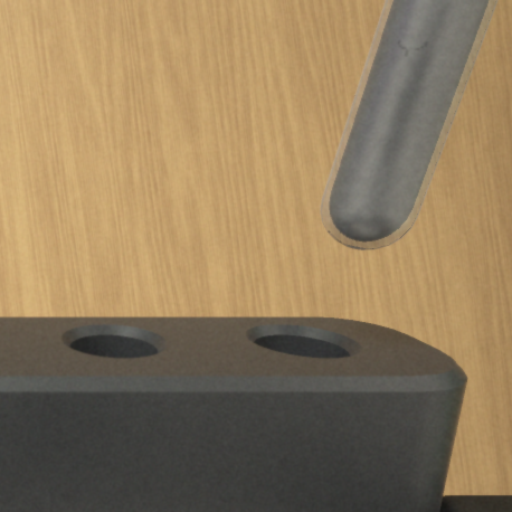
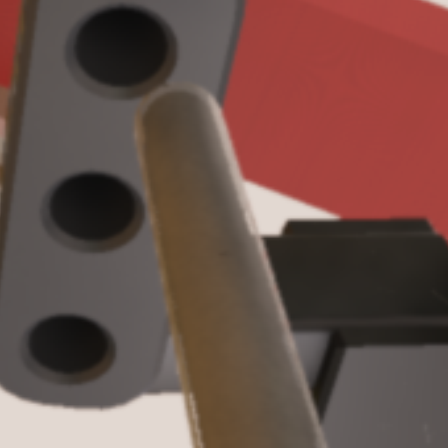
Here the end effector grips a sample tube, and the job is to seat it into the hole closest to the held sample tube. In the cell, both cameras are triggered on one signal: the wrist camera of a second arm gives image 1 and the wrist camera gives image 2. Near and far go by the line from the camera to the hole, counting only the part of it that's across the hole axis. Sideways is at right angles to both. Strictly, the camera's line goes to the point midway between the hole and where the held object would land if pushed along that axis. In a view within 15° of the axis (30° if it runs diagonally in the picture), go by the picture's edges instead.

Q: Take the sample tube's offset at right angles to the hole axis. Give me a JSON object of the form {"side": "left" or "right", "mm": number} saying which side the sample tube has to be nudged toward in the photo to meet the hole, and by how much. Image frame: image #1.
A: {"side": "left", "mm": 4}

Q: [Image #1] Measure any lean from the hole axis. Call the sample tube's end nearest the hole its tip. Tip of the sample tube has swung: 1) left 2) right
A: 1

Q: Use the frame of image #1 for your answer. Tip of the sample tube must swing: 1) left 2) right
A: 2

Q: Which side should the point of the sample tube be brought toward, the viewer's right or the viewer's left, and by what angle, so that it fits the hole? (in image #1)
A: The viewer's right, 9°

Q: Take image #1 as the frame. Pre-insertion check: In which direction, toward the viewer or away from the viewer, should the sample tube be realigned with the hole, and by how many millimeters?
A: Away from the viewer, 3 mm

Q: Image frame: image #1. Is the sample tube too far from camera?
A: No
